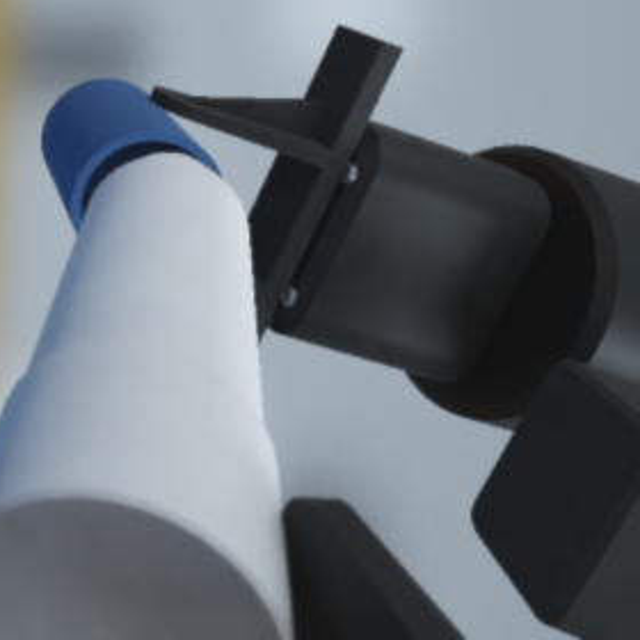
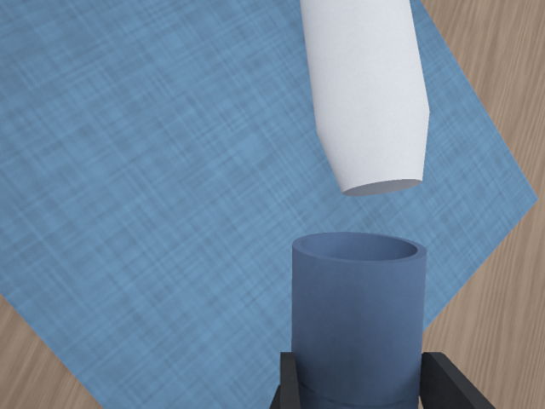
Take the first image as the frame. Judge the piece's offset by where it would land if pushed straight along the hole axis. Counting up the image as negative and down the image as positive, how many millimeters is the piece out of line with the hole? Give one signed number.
-6.5 mm

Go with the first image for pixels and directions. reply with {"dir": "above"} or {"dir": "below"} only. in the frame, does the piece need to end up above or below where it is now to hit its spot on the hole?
{"dir": "below"}

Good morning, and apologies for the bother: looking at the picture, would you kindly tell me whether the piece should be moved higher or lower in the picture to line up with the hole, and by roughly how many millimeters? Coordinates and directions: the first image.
Lower, by 6.5 mm

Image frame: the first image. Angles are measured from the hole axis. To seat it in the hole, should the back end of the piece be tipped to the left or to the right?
right

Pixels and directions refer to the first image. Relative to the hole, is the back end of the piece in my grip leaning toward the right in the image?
No
